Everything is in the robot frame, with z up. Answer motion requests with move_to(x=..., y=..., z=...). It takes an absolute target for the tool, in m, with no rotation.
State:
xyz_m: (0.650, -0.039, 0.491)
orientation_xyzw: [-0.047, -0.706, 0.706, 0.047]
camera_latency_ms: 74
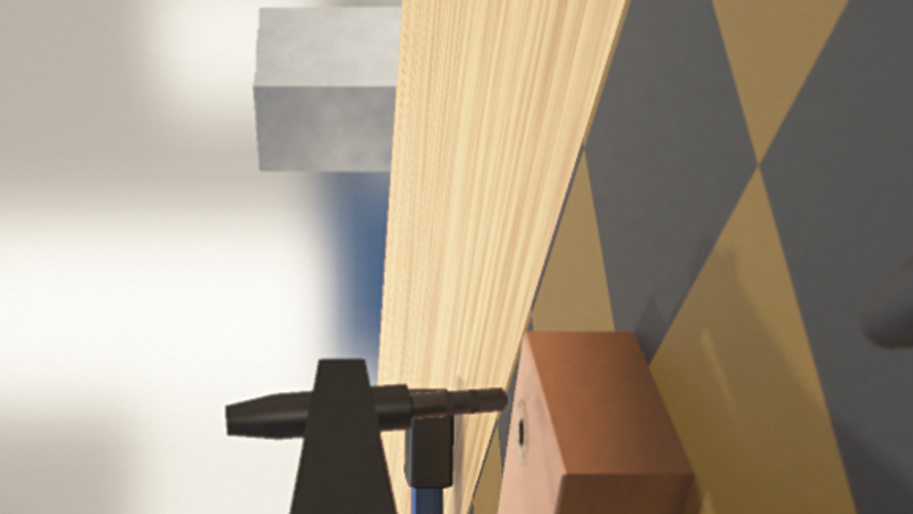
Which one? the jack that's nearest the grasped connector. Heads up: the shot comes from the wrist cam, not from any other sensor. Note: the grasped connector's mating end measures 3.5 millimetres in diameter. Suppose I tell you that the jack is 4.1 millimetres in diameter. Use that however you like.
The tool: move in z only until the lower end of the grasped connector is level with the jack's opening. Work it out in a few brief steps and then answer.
Now at (0.650, -0.039, 0.491)
Move by (0.000, 0.000, -0.002)
x: 0.650 + 0.000 = 0.650
y: -0.039 + 0.000 = -0.039
z: 0.491 - 0.002 = 0.489
=> move_to(x=0.650, y=-0.039, z=0.489)
